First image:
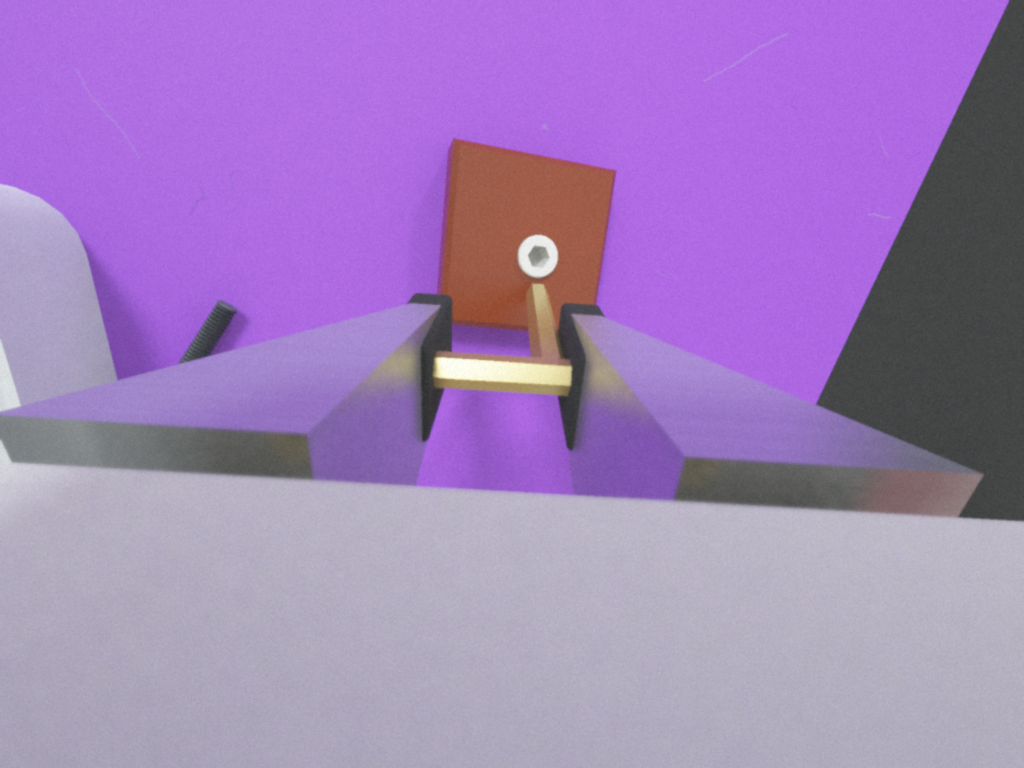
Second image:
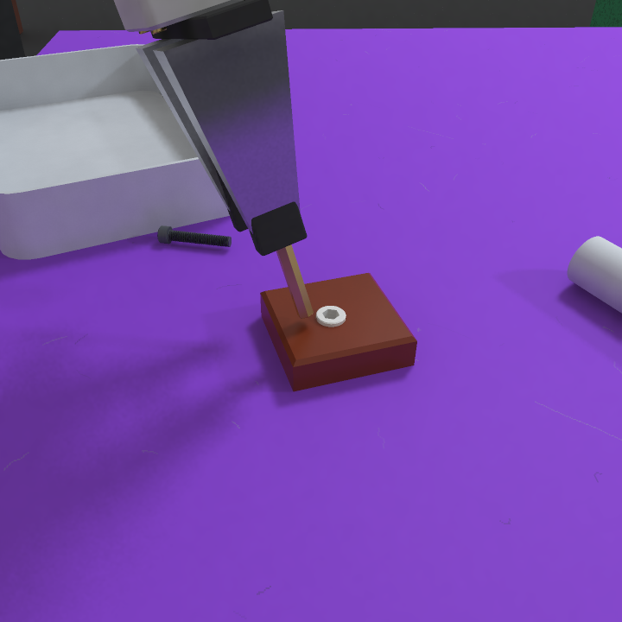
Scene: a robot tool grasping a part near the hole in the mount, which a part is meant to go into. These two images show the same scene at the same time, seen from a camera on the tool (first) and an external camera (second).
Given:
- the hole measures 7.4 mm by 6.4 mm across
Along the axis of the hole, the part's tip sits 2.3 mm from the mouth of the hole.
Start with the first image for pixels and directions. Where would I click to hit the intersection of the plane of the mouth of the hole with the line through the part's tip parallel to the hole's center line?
(534, 293)
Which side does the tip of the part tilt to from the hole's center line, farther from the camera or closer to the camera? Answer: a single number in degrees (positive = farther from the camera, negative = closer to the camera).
14
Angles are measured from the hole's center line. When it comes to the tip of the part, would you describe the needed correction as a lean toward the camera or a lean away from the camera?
Toward
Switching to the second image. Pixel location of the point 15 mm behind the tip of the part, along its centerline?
(295, 283)
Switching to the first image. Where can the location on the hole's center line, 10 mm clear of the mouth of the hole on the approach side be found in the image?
(549, 255)
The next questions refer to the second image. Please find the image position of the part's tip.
(305, 314)
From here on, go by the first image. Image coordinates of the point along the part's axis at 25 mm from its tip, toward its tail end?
(540, 317)
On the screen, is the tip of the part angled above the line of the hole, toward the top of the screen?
Yes
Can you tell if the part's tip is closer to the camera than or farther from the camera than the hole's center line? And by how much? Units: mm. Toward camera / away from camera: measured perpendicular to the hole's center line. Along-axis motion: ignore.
0.6 mm closer
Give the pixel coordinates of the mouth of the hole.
(538, 256)
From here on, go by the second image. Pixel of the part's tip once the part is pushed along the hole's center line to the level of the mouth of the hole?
(305, 319)
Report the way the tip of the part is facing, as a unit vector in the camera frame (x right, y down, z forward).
[0.28, 0.84, 0.46]
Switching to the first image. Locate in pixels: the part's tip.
(536, 293)
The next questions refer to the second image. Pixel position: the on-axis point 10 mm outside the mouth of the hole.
(331, 294)
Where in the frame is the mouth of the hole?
(330, 314)
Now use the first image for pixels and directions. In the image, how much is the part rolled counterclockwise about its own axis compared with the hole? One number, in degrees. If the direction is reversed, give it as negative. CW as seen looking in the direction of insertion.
4
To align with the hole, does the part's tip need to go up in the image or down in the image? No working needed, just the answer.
up
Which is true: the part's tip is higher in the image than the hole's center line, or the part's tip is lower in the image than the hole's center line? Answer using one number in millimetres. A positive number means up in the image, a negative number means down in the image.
-11.1
